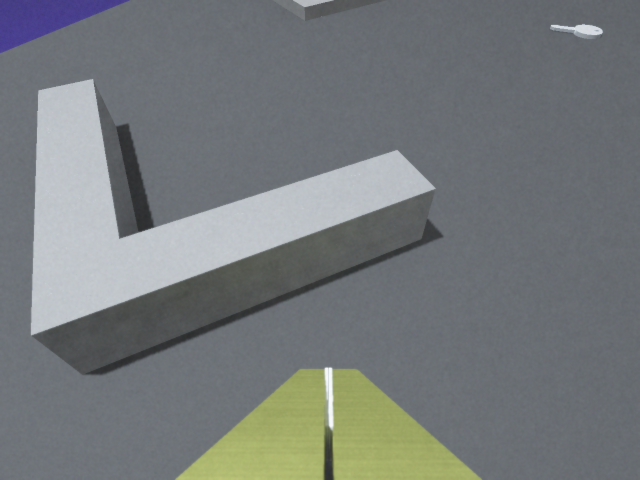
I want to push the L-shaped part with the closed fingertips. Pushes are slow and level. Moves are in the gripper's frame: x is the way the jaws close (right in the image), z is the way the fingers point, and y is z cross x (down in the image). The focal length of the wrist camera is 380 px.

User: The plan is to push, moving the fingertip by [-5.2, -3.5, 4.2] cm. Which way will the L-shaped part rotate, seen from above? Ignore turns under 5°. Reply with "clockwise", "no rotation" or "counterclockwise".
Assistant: no rotation

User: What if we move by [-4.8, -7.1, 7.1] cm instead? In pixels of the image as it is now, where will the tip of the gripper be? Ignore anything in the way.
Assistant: [225, 163]
